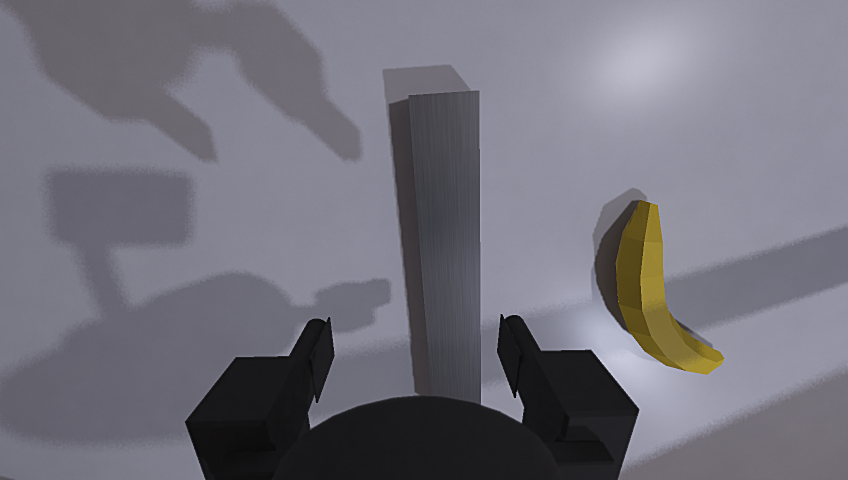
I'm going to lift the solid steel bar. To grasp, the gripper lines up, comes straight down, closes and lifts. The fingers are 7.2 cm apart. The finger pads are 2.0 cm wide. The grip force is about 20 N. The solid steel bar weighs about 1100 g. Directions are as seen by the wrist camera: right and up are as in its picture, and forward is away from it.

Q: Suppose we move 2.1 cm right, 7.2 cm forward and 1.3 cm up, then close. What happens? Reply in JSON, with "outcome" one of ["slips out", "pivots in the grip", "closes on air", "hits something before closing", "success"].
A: {"outcome": "success"}

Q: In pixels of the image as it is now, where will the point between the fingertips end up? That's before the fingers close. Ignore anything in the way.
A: [449, 281]

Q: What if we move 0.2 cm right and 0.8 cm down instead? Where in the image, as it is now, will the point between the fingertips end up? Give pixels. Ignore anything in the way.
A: [419, 353]

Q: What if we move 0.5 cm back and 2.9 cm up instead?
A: [415, 270]
